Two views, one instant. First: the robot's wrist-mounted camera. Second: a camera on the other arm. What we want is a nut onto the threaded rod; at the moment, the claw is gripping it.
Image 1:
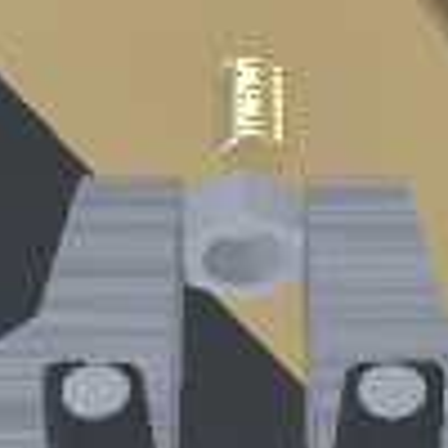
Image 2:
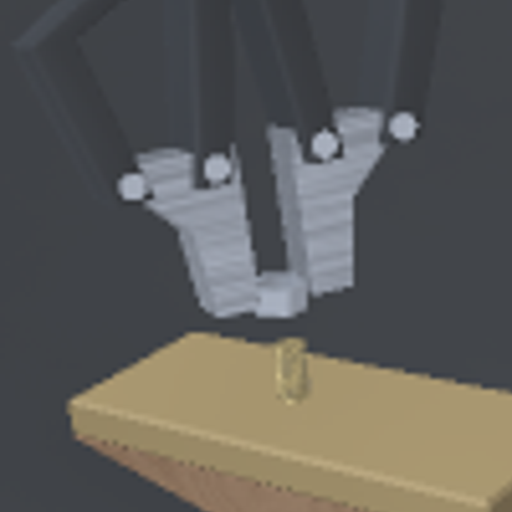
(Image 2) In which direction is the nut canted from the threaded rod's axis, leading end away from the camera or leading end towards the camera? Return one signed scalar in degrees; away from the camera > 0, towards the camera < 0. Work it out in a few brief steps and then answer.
If it were straight, the nut would be seen about 69° from end-on
It's seen about 71° from end-on
Its tail end leans 71 - 69 = 2° away from the camera, so its leading end points towards the camera
Answer: -2
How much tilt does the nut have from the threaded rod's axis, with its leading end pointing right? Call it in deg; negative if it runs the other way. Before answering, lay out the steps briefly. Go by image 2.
Leading end at (277, 308)
10 mm back along its center line: (275, 256)
If it were straight, that would be at (271, 257)
The difference has a component of 3.9 px right
At about 5.56 px/mm, that's 3.9 / 5.56 = 0.7 mm
Its tail end leans asin(0.7 / 10) = 4° that way, so its leading end points left
Answer: -4
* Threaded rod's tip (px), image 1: (252, 159)
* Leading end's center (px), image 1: (239, 211)
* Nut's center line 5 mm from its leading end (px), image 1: (244, 257)
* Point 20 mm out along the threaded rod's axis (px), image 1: (253, 344)
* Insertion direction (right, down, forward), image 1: [0.00, -0.66, 0.76]
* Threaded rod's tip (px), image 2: (289, 344)
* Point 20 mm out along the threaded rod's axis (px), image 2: (277, 241)
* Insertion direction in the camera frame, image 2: [0.14, 0.90, 0.42]
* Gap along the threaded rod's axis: 7.0 mm
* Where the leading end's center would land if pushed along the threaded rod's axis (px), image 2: (281, 343)
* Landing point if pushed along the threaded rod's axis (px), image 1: (239, 151)
